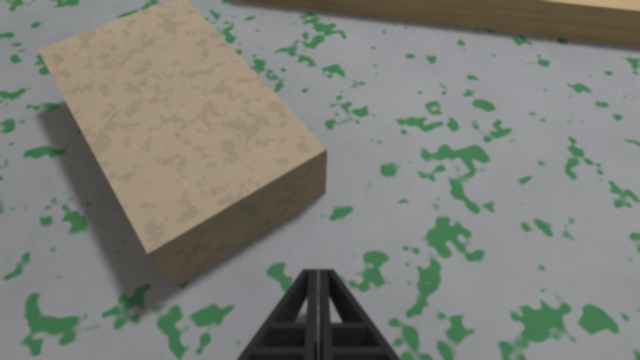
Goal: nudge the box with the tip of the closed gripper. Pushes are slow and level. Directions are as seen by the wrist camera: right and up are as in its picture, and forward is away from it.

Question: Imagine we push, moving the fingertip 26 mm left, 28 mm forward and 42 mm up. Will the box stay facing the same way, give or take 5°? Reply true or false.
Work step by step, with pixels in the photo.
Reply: The push goes from (318, 280) to (243, 139).
In the photo, it goes mostly up.
The center of mass is at (179, 120).
The push's line passes right of the center of mass.
Pushing up, right of the center of mass, turns it counterclockwise.
Answer: false
